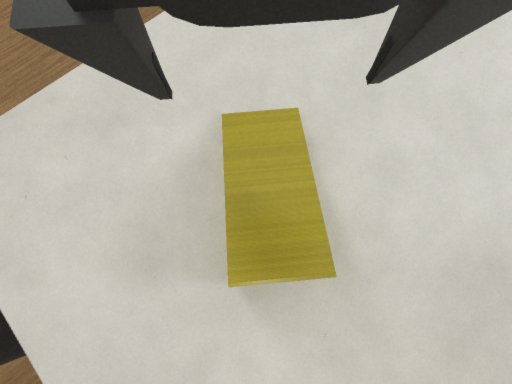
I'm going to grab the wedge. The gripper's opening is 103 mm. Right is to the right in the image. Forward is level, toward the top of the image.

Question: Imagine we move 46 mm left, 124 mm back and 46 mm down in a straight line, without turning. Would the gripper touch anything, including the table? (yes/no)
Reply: yes
